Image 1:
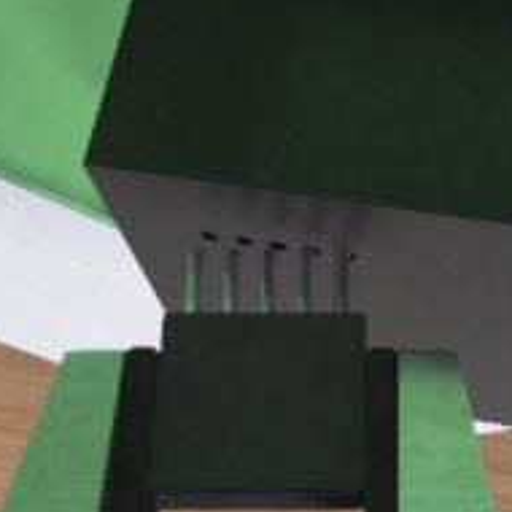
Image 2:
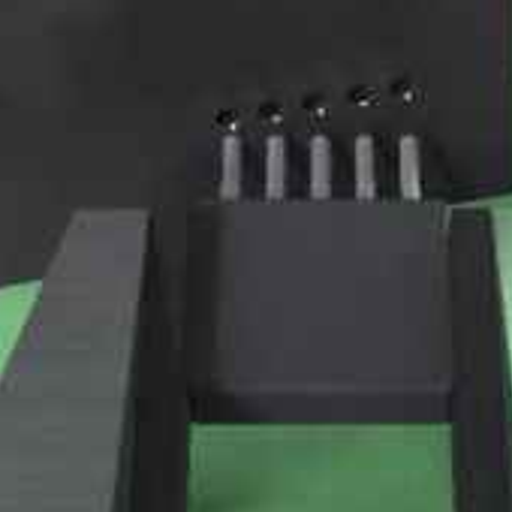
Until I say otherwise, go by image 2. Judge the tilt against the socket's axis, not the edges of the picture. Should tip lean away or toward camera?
away
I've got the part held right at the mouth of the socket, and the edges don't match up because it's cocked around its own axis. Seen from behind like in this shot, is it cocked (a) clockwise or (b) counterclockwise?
a
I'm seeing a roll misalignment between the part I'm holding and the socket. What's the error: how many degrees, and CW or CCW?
4° CW
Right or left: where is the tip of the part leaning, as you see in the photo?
right
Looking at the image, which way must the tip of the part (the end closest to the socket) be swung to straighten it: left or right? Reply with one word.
left
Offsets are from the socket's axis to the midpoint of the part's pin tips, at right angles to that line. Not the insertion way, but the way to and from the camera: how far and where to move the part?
1.8 mm closer to the camera
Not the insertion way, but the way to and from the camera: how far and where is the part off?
1.8 mm too far from the camera
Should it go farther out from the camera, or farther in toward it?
Farther in toward the camera, 1.8 mm.
